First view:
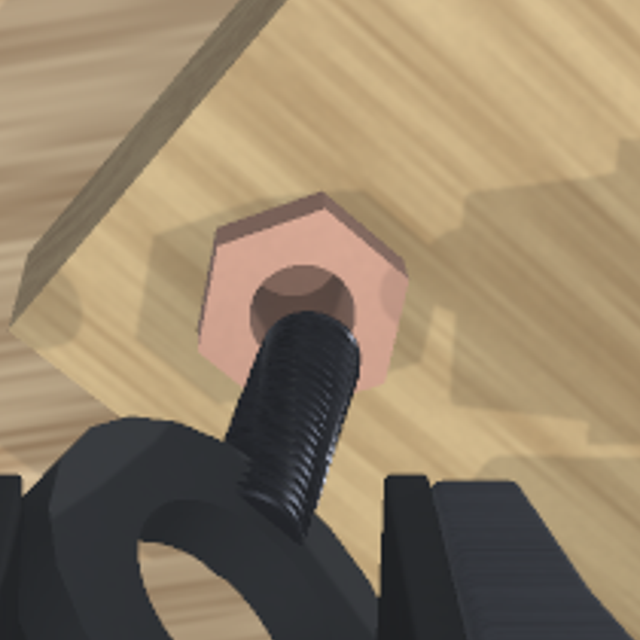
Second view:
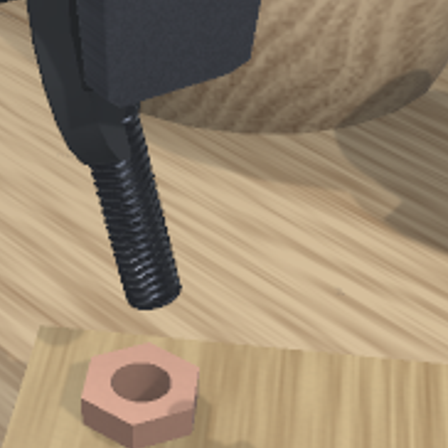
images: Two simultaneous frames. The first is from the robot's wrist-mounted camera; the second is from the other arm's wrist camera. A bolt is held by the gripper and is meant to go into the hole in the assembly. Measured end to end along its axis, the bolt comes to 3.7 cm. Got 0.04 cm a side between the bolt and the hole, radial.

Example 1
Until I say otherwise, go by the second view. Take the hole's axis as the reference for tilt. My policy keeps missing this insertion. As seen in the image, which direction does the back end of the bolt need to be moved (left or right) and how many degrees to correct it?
Right, 14 degrees

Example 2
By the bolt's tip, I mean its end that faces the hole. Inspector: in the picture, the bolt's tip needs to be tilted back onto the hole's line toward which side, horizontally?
Left

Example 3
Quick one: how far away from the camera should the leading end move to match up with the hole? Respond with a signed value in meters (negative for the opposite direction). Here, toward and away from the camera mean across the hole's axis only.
-0.0008

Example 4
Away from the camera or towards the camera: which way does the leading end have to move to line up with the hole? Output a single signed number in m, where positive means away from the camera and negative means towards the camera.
-0.0008

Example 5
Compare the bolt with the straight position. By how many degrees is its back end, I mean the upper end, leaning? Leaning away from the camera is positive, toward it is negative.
+6°

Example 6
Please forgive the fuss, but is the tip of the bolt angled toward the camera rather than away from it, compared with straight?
Yes
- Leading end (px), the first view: (312, 354)
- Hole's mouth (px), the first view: (302, 315)
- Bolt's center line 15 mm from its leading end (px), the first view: (262, 493)
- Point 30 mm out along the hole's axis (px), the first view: (329, 520)
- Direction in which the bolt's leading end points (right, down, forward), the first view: [0.21, -0.57, 0.80]
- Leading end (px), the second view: (154, 295)
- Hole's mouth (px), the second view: (141, 382)
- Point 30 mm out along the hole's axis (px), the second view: (142, 127)
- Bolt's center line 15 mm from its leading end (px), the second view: (118, 159)
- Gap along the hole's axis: 0.0110 m
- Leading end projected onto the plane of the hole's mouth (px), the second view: (153, 377)
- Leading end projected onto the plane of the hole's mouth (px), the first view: (303, 292)
